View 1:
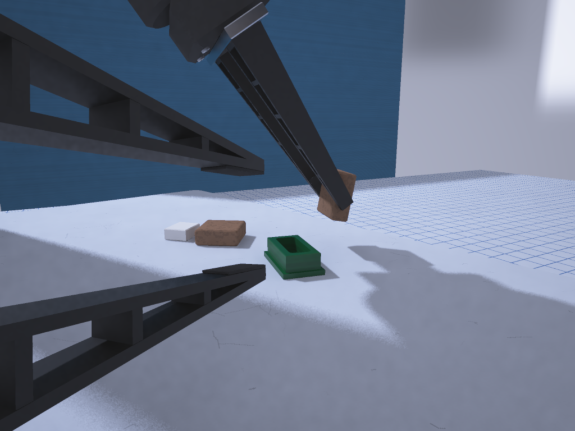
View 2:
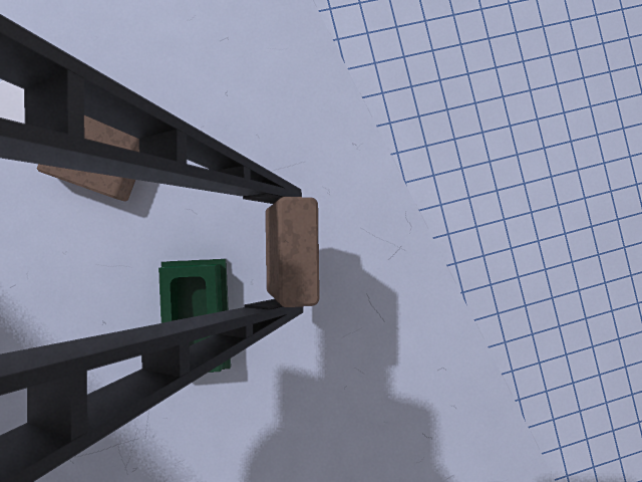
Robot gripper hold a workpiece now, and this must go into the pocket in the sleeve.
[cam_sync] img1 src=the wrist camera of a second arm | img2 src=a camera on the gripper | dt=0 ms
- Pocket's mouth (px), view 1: (292,244)
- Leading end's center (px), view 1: (331,216)
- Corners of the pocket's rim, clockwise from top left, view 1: (274,238), (294,236), (312,251), (290,253)
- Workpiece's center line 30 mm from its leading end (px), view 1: (339,173)
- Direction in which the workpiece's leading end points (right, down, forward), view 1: [-0.17, 0.97, 0.18]
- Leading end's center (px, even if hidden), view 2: (281,250)
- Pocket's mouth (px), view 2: (189,320)
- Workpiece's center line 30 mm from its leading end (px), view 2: (298,251)
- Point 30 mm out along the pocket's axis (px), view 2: (164,338)
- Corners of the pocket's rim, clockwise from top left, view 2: (169,277), (205,276), (209,362), (173,364)
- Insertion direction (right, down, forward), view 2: [-0.09, 0.00, 1.00]
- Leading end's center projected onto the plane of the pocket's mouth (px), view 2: (282,250)
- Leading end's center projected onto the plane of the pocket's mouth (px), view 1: (330,230)
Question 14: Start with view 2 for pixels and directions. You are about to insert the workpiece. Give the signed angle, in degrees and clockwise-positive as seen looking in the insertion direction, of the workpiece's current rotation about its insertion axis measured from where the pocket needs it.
+2°
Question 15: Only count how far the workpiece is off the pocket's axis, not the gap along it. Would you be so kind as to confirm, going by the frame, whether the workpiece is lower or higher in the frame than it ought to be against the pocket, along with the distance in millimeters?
Higher, 26.5 mm
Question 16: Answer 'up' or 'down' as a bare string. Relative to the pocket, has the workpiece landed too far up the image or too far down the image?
up
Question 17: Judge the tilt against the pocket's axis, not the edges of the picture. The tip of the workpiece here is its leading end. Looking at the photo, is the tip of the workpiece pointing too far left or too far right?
It's pointing too far left.
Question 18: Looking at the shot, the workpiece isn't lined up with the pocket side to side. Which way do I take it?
Left
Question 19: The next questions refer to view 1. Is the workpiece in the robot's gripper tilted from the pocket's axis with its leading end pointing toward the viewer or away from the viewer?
Toward
